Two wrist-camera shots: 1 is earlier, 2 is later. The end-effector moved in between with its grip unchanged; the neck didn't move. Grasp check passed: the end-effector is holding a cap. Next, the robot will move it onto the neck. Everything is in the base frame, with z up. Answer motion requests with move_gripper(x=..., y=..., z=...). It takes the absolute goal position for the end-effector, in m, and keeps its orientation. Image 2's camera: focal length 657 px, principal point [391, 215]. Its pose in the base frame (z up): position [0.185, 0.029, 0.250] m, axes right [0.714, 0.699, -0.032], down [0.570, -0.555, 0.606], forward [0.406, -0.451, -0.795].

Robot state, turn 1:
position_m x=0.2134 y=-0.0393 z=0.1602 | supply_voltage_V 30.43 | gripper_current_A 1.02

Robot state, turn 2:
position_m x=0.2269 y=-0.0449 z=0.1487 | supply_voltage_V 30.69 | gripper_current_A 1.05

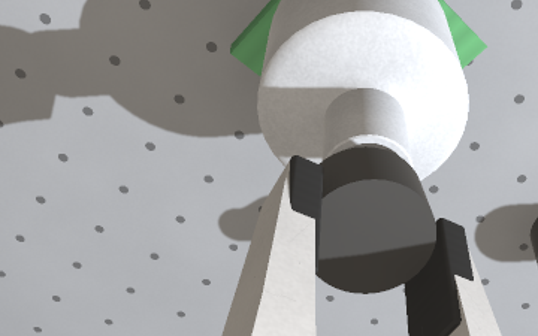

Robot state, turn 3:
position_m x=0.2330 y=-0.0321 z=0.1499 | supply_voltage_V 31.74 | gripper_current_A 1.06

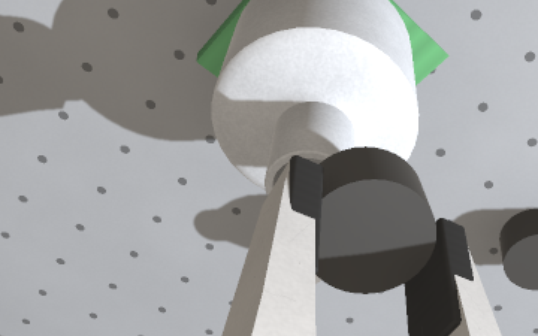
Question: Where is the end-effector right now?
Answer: x=0.2330 y=-0.0321 z=0.1499
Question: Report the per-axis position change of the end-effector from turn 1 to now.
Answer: x=0.0196 y=0.0072 z=-0.0103
